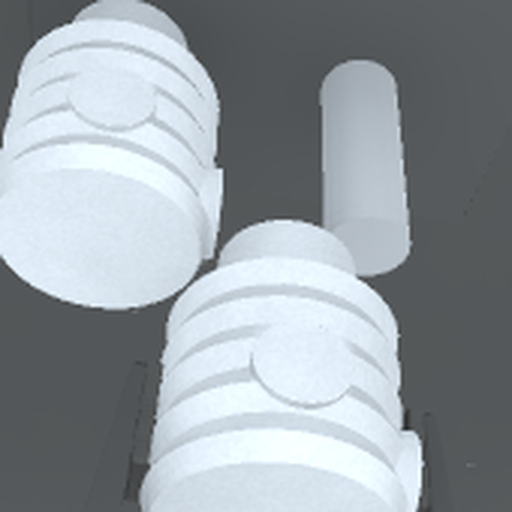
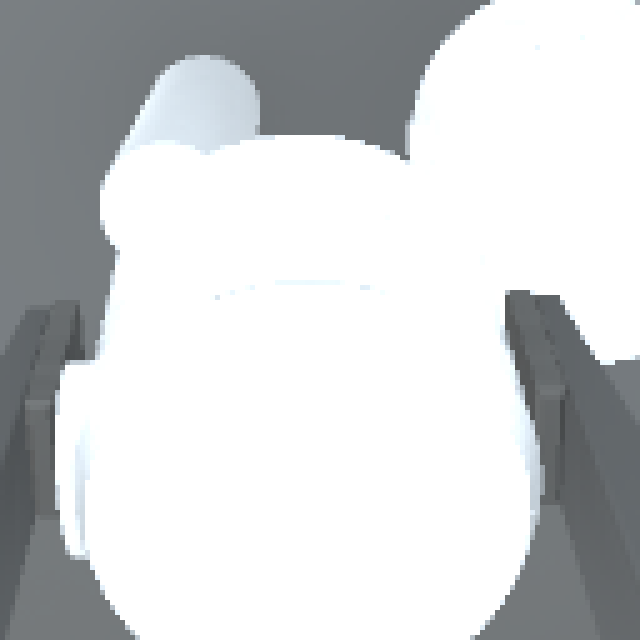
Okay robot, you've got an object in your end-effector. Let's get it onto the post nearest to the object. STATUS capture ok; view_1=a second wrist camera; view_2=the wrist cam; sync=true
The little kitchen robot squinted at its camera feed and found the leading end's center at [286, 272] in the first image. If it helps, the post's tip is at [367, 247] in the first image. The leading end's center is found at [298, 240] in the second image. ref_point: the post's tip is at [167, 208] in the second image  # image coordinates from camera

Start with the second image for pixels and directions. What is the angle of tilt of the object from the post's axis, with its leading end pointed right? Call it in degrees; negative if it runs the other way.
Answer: -4
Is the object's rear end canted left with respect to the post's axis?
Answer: no
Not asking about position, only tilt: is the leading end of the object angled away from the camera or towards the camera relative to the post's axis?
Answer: towards
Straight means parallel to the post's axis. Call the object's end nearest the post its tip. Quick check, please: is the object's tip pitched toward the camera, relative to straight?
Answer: Yes
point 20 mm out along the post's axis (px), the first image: [372, 332]
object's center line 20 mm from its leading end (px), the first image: [282, 356]
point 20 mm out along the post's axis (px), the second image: [145, 269]
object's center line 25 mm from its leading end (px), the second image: [302, 349]
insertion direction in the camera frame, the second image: [0.04, -0.31, 0.95]
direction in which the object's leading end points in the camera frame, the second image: [-0.01, -0.40, 0.92]
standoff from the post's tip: 9.8 mm
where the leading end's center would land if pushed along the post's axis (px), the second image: [301, 212]
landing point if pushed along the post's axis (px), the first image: [286, 231]
